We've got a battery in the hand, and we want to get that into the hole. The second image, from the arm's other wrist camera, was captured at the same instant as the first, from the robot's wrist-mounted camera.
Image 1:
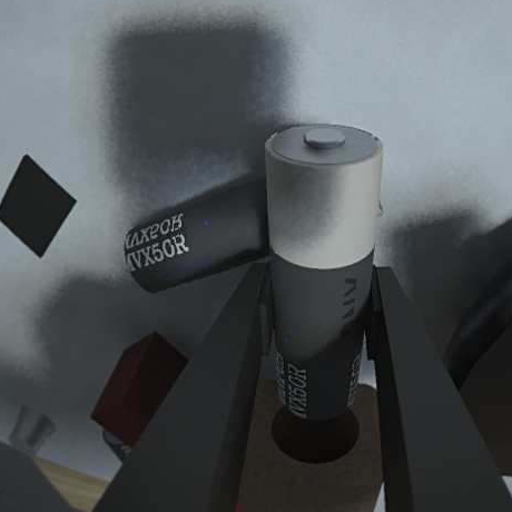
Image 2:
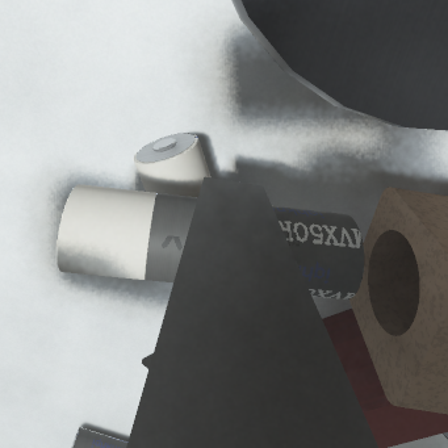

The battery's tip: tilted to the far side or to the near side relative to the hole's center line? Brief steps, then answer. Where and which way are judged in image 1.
Tip at (317, 389)
50 mm back along its center line: (322, 236)
If it were straight, that would be at (323, 227)
The difference has a component of 8.9 px to the near side
At about 2.39 px/mm, that's 8.9 / 2.39 = 3.7 mm
Its tail end leans asin(3.7 / 50) = 4° that way, so its tip points to the far side
Answer: far side

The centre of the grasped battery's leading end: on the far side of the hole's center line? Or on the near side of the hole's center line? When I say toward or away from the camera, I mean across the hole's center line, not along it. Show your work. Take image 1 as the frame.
Image 1: tip at (317, 389), hole at (315, 428)
Image 2: tip at (345, 255), hole at (390, 280)
Let g be the gap along the axis, d the offset away from image 1's camera, and s the offset to the right in image 1
s ≈ -0.1 mm
In image 1 it looks 10.9 mm out along the axis: 0.58 g + 0.81 d = 10.9
In image 2 it looks 10.5 mm out along the axis: 0.89 g + 0.36 d - 0.3 s = 10.5
Solving: g = 8.9 mm, d = 7.1 mm
Answer: far side

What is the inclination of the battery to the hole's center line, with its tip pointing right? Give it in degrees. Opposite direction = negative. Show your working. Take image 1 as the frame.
Tip at (317, 389)
50 mm back along its center line: (322, 236)
If it were straight, that would be at (323, 227)
The difference has a component of 0.7 px left
At about 4.96 px/mm, that's 0.7 / 4.96 = 0.1 mm
Its tail end leans asin(0.1 / 50) = 0° that way
Answer: 0
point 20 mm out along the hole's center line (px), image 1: (317, 381)
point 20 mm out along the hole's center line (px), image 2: (308, 267)
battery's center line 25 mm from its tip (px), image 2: (250, 245)
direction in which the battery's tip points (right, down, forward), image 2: [0.99, 0.12, 0.07]
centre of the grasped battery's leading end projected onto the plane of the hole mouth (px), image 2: (380, 260)
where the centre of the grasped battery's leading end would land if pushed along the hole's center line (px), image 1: (316, 409)
